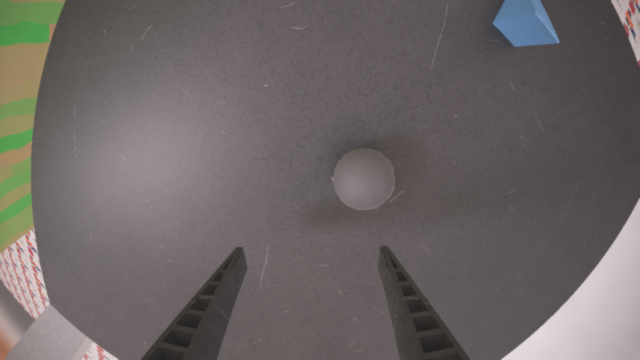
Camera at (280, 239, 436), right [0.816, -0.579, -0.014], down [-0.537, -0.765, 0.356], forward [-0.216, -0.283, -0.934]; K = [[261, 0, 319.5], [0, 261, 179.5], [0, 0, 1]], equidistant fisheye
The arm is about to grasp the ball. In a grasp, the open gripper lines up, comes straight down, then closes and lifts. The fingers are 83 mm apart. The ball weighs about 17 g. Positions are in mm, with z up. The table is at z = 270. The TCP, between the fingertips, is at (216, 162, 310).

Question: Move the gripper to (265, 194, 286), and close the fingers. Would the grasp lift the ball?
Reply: Yes.
